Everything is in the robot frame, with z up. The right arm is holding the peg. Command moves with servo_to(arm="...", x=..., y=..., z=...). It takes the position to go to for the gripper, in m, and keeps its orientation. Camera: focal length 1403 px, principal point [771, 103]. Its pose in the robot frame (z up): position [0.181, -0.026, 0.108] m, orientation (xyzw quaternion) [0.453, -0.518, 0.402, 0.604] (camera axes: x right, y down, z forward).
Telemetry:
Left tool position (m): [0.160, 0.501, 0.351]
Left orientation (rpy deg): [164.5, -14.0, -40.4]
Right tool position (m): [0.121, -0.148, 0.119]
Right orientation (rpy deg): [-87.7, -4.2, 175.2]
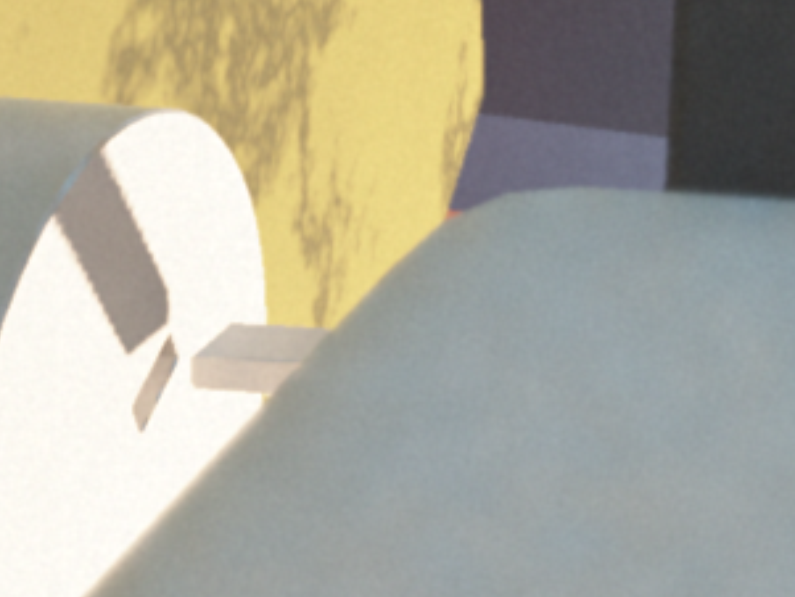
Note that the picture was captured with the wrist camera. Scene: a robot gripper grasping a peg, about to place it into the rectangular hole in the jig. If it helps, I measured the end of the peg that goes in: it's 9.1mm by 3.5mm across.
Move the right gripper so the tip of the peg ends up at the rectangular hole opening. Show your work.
Now at [0.121, -0.148, 0.119]
Move by [-0.003, 0.001, -0.004]
x: 0.121 - 0.003 = 0.118
y: -0.148 + 0.001 = -0.147
z: 0.119 - 0.004 = 0.115
So: servo_to(arm="right", x=0.118, y=-0.147, z=0.115)
